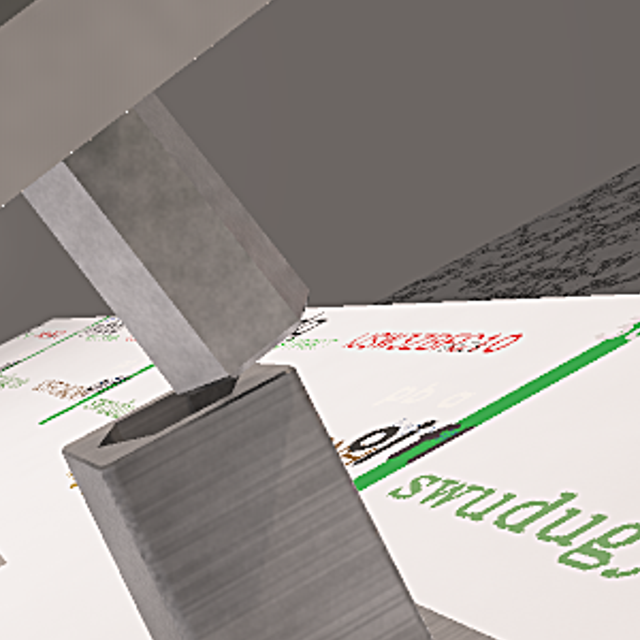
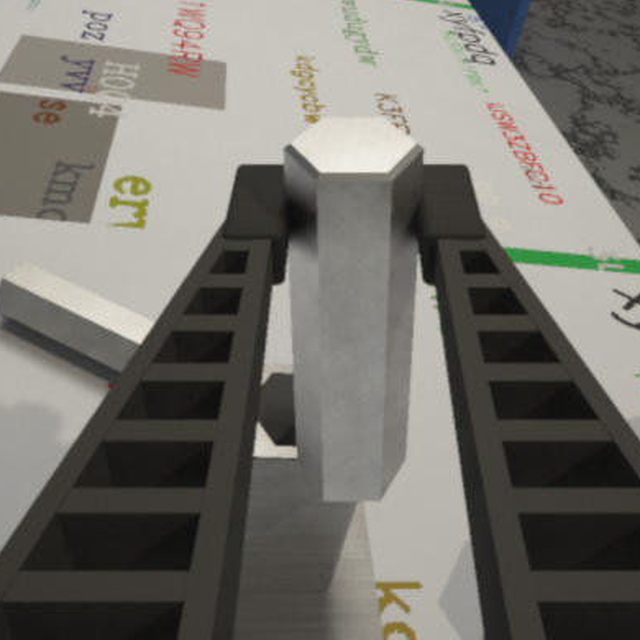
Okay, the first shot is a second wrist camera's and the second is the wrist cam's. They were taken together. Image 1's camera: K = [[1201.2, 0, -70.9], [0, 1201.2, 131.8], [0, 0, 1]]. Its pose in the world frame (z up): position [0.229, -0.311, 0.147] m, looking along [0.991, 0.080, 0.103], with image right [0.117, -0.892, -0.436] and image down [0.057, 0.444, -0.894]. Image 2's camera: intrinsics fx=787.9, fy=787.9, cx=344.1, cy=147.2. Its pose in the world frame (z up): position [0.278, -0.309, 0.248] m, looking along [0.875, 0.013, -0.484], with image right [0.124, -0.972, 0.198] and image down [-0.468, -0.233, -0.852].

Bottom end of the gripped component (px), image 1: (248, 348)
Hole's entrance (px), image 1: (170, 409)
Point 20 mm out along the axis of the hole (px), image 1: (104, 277)
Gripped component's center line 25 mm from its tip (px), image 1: (124, 189)
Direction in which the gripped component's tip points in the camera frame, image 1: [0.61, 0.79, -0.09]
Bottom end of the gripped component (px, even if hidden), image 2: (351, 462)
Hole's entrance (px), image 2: (299, 408)
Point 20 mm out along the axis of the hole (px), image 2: (316, 340)
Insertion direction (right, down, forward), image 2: [-0.20, 0.85, 0.48]
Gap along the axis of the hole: 5 mm
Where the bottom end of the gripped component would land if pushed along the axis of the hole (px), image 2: (346, 480)
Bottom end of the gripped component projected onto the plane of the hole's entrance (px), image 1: (268, 388)

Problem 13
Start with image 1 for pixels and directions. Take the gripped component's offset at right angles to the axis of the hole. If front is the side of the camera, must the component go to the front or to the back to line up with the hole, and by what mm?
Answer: To the back, 15 mm.

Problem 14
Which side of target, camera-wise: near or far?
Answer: Near.

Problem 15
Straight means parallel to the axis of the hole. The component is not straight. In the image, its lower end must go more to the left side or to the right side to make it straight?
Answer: left

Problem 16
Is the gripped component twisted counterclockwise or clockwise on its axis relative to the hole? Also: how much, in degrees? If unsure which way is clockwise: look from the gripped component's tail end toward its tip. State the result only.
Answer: Clockwise, 7°

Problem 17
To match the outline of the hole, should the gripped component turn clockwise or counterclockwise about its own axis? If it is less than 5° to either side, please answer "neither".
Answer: Counterclockwise

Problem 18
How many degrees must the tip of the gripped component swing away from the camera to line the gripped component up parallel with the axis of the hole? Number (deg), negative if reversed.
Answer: -2

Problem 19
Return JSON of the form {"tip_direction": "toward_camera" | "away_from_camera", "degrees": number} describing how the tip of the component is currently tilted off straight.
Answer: {"tip_direction": "away_from_camera", "degrees": 2}

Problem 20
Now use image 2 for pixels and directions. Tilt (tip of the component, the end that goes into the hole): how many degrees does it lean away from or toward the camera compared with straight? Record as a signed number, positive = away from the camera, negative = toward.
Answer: 3°

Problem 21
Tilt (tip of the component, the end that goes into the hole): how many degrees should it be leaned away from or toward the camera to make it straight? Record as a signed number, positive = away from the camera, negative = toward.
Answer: -3°

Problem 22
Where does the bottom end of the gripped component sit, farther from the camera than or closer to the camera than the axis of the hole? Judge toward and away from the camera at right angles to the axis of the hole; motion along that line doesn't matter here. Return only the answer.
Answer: Closer

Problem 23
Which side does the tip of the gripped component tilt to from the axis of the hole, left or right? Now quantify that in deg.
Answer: Right, 11°

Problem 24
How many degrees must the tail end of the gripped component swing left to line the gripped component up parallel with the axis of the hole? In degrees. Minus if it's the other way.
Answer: -11
